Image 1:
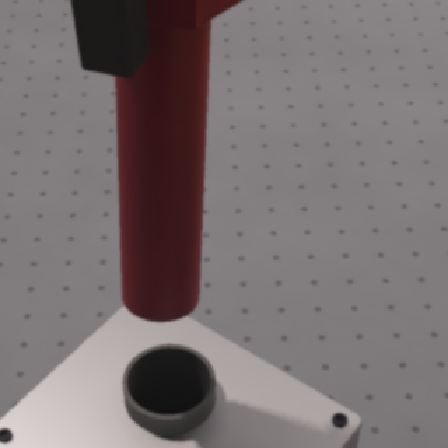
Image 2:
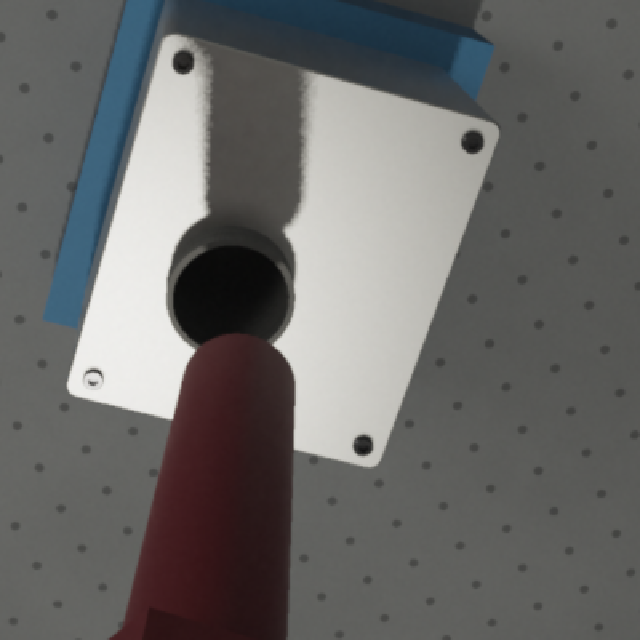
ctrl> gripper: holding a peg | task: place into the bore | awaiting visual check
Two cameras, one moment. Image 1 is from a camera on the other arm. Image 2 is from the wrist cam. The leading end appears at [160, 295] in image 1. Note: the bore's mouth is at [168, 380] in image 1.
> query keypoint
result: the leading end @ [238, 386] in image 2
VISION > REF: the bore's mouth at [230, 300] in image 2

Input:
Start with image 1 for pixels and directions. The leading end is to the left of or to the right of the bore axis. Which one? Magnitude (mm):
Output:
0.8 mm left
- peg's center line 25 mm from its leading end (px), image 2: [228, 459]
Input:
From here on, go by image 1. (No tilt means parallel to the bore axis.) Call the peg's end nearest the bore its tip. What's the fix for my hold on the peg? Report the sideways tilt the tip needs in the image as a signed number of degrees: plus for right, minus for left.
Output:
3°
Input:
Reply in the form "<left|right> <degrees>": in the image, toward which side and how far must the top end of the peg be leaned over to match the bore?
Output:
left 3
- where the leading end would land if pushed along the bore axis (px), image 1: [166, 379]
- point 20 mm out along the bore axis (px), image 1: [166, 336]
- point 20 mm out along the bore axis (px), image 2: [234, 341]
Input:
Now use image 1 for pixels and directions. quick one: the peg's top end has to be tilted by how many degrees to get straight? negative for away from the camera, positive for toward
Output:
+5°
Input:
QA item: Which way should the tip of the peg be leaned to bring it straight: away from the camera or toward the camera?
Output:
The tip should be leaned 5° away from the camera.
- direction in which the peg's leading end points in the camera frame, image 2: [0.09, -0.28, 0.96]
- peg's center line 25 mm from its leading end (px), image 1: [161, 220]
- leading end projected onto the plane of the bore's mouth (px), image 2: [230, 304]
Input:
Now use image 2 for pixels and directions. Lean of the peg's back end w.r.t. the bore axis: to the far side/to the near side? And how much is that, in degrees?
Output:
1° to the near side
